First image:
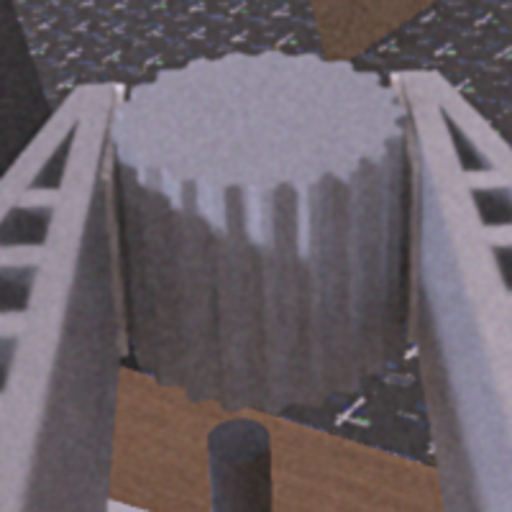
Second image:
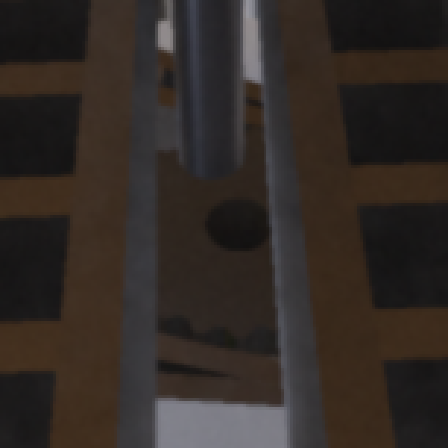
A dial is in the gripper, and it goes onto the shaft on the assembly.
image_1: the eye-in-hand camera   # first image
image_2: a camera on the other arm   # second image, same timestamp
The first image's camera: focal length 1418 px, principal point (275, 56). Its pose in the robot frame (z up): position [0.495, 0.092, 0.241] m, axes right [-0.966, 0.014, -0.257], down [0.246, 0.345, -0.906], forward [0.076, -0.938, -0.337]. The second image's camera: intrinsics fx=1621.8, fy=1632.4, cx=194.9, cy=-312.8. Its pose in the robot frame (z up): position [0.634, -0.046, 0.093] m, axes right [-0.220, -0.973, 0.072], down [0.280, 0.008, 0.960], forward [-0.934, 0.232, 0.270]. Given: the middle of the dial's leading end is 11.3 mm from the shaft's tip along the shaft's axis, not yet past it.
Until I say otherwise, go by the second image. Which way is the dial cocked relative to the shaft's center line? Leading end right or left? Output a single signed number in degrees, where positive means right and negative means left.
0

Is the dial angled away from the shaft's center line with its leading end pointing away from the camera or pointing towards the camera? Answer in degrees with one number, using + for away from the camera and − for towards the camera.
0

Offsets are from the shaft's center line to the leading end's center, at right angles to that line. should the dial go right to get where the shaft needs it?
no

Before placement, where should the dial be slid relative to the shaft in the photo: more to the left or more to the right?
It should be slid more to the left.

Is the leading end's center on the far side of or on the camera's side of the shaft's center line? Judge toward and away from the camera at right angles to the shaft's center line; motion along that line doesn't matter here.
far side

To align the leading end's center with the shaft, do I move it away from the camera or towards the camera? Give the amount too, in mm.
2.6 mm towards
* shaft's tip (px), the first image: (238, 439)
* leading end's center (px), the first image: (267, 324)
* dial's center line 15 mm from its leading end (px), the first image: (261, 175)
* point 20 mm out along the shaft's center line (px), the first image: (228, 251)
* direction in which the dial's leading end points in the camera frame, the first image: [0.03, 0.90, 0.43]
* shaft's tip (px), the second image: (211, 153)
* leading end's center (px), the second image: (238, 224)
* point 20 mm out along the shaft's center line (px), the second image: (217, 315)
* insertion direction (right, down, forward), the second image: [-0.03, -0.87, -0.49]
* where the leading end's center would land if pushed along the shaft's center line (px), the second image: (236, 130)
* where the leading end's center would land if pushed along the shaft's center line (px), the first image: (271, 426)
